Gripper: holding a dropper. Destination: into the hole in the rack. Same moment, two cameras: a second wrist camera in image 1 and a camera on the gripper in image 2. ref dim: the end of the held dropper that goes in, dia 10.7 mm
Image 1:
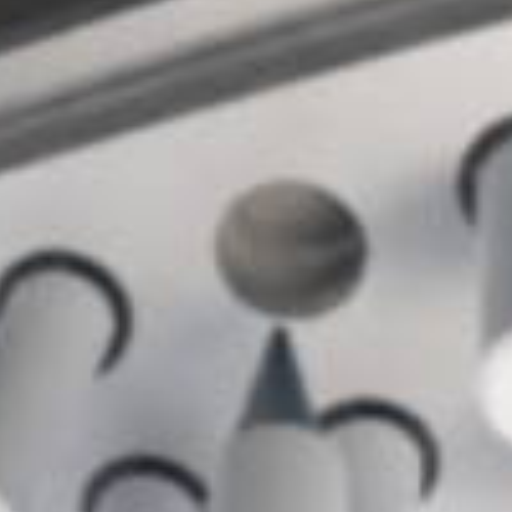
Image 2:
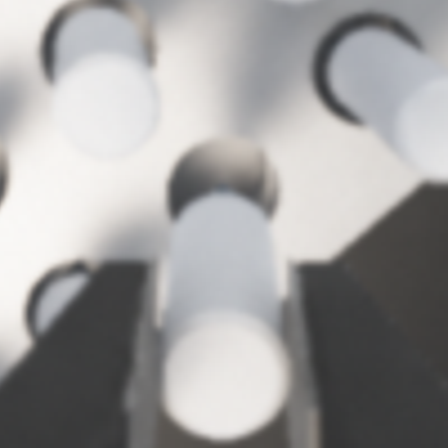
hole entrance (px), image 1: (290, 251)
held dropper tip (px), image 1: (279, 332)
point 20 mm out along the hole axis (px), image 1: (272, 328)
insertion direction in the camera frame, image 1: [0.12, -0.54, 0.83]
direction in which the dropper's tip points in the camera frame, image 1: [0.02, -0.57, 0.82]
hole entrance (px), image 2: (223, 193)
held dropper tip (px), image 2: (222, 190)
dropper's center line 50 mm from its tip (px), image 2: (222, 293)
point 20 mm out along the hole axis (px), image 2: (238, 226)
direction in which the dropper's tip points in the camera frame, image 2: [0.00, -0.20, 0.98]
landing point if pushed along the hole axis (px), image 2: (213, 170)
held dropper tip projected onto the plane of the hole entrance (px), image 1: (291, 281)
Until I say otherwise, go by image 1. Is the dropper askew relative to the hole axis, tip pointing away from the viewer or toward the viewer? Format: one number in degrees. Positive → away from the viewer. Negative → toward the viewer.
-1
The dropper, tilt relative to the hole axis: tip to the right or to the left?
left
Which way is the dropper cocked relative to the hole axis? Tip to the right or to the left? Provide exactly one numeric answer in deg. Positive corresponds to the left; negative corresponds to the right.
6
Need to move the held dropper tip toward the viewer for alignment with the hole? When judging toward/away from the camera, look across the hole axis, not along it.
yes
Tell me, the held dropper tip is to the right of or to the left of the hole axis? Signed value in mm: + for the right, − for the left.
1
